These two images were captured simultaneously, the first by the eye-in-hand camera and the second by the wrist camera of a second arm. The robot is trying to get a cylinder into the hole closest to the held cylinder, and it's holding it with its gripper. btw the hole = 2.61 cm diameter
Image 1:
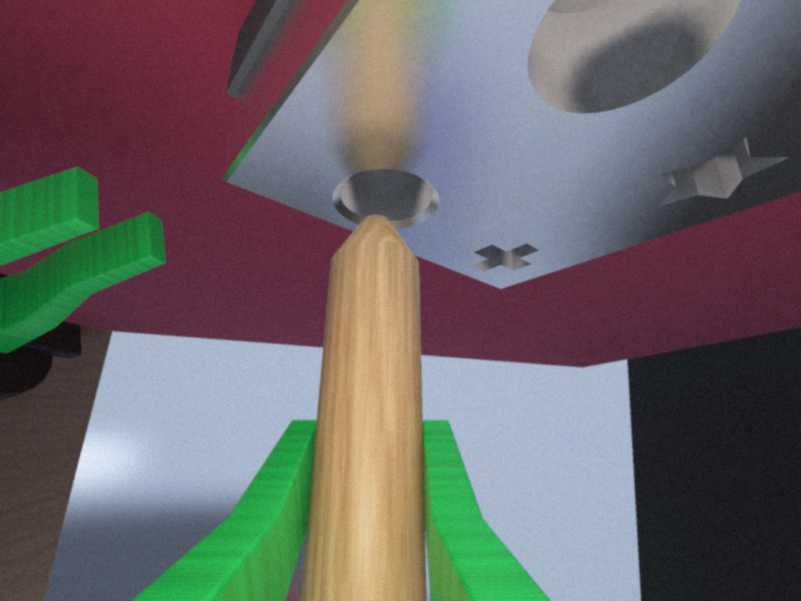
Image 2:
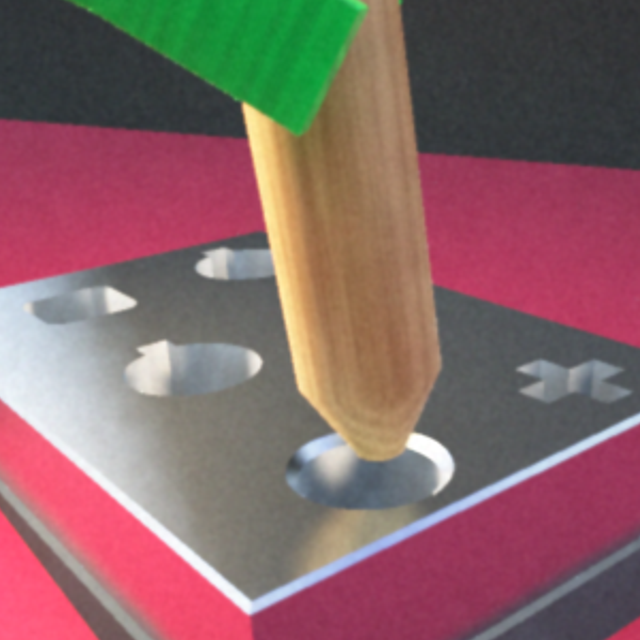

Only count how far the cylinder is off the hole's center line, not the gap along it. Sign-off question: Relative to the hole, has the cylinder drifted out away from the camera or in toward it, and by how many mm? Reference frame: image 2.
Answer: In toward the camera, 3 mm
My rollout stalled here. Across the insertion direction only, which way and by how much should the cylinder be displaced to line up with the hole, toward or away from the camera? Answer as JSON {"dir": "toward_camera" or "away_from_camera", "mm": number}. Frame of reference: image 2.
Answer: {"dir": "away_from_camera", "mm": 3}
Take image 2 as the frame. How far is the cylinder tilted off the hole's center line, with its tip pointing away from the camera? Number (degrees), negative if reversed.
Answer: -1
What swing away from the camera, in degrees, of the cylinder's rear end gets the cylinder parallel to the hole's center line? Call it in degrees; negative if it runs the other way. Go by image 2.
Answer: -1
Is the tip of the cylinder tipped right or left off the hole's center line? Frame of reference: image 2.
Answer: Right
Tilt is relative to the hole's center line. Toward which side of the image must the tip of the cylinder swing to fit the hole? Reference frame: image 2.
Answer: Left
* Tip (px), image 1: (376, 223)
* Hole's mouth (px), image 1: (386, 203)
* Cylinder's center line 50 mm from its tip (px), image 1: (370, 400)
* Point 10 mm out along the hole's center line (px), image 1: (385, 234)
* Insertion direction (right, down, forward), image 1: [0.00, -0.95, 0.33]
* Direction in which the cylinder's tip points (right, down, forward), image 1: [0.00, -0.90, 0.43]
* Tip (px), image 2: (381, 449)
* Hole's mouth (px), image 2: (369, 466)
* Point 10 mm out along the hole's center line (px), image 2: (366, 415)
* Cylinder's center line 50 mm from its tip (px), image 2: (334, 148)
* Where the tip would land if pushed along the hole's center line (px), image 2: (382, 474)
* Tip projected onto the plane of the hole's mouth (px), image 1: (376, 208)
